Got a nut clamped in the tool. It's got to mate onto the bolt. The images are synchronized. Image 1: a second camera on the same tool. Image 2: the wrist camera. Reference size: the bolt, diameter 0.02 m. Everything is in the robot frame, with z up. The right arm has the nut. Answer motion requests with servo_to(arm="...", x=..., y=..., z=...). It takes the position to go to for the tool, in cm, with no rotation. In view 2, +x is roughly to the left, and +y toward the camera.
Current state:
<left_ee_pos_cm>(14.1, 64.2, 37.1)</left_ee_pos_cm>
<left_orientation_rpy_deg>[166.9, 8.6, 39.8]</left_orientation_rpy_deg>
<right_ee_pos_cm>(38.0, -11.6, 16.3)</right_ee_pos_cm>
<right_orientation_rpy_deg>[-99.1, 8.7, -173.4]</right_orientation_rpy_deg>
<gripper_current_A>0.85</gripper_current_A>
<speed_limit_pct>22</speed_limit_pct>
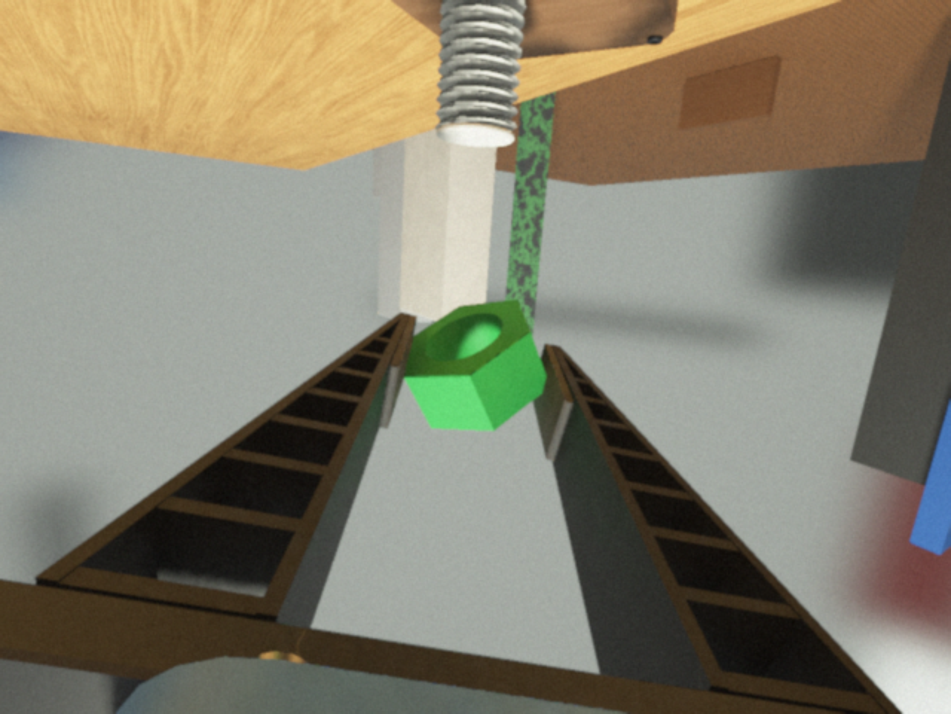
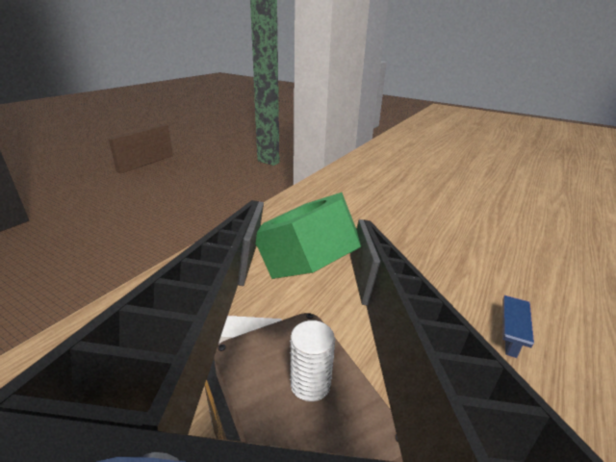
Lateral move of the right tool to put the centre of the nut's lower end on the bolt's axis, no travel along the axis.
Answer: servo_to(arm="right", x=38.1, y=-12.3, z=16.3)
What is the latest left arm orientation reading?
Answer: [166.9, 8.6, 39.8]
